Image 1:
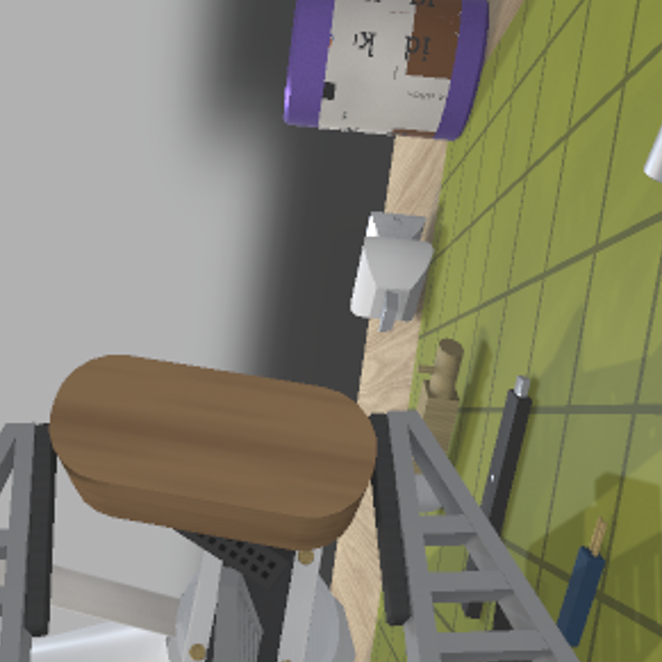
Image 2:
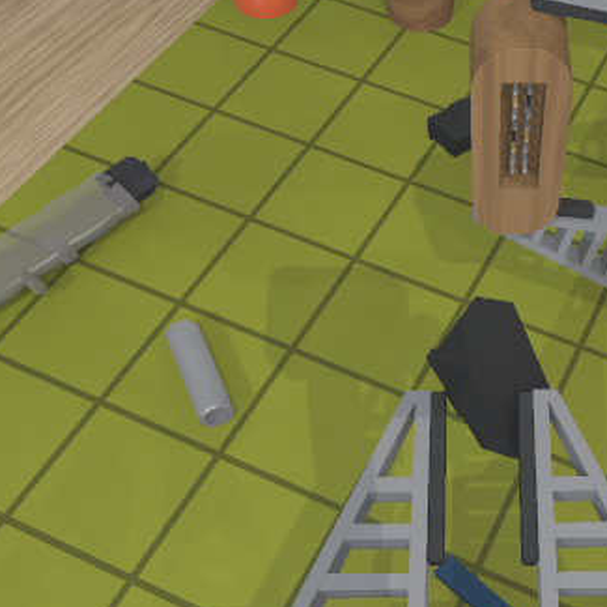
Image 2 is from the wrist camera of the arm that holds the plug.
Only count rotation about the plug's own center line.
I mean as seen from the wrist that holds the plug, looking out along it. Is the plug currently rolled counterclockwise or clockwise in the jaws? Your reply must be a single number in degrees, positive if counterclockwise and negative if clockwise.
+24
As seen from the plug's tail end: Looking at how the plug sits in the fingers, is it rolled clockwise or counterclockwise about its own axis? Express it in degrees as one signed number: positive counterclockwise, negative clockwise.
+24
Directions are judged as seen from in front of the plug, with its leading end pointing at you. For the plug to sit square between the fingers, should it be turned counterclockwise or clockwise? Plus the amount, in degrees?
counterclockwise, 24°
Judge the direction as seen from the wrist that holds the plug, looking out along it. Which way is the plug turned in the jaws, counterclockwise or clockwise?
counterclockwise
